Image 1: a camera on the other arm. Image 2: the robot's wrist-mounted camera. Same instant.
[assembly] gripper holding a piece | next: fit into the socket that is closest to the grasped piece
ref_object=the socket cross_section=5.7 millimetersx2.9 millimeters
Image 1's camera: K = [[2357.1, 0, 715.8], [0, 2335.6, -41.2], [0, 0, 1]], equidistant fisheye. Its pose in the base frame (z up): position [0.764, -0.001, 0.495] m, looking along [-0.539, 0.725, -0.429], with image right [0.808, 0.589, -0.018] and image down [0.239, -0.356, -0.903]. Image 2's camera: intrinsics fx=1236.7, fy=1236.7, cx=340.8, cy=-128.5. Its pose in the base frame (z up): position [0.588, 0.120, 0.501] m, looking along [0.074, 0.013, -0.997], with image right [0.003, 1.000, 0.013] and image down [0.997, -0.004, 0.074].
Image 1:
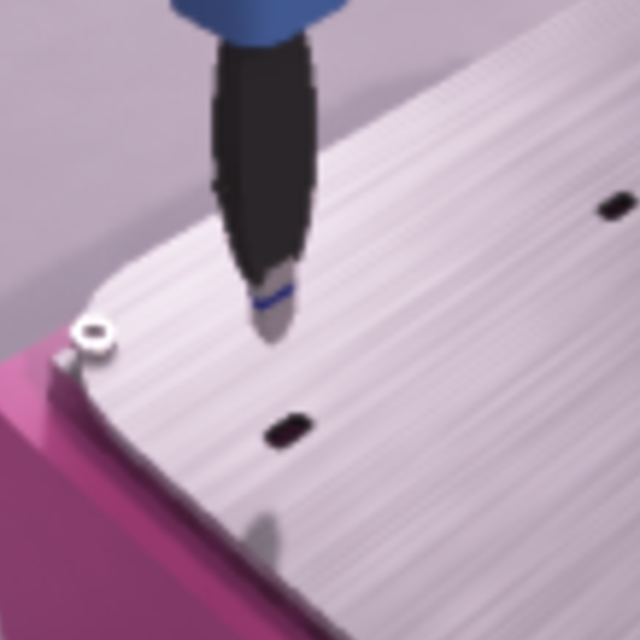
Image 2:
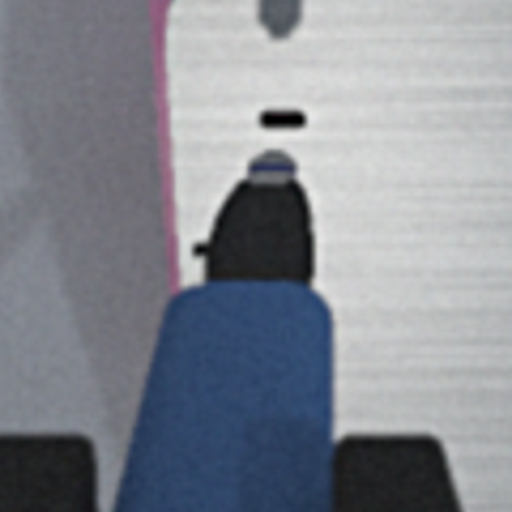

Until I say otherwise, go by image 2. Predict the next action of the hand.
Tilt the piece's tail end 13° away from the camera, pivoting on its tip. Shift the piece 1 mm right and 3 mm away from the camera. Then slide it straight in.
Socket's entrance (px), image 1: [288, 430]
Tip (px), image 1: [275, 339]
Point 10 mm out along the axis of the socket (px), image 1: [302, 362]
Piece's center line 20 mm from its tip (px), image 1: [266, 161]
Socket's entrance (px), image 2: [282, 119]
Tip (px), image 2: [274, 154]
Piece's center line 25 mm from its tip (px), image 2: [258, 277]
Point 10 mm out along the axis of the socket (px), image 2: [279, 175]
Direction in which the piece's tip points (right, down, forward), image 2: [0.00, -0.19, 0.98]
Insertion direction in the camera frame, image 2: [-0.01, -0.41, 0.91]
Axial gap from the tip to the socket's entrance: 11 mm
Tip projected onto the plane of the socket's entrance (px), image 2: [277, 96]
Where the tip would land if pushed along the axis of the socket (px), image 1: [261, 412]
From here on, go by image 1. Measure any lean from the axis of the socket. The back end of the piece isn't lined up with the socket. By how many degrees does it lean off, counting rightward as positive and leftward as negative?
-11°
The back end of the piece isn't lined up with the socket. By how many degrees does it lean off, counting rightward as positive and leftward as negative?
-11°
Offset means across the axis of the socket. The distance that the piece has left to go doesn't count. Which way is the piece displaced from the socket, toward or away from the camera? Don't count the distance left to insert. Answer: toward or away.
away
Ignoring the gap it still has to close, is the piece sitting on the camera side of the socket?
No
